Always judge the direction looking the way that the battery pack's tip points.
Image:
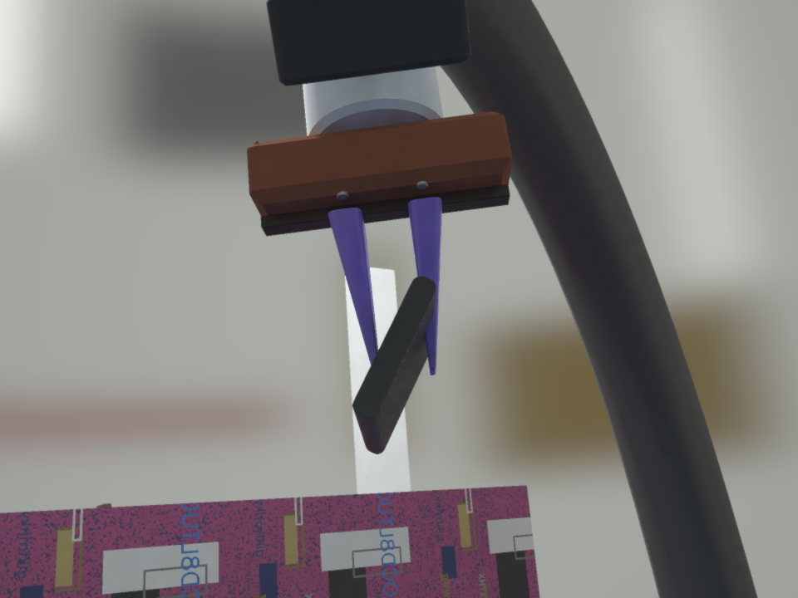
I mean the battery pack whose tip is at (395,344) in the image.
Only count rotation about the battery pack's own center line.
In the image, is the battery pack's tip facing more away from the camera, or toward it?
toward
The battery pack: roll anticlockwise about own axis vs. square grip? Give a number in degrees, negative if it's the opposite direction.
31
